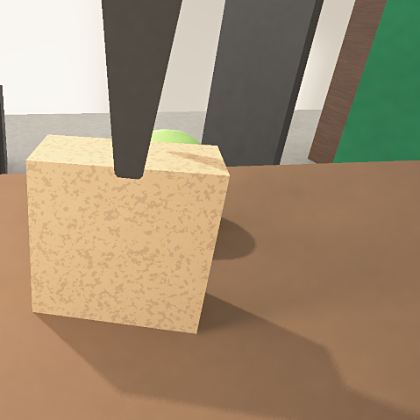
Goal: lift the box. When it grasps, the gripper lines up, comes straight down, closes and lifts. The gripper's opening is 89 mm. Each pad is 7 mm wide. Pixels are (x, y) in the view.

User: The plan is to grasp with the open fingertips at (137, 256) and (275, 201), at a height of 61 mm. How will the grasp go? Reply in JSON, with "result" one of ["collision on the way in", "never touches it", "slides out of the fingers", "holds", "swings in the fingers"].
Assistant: {"result": "slides out of the fingers"}
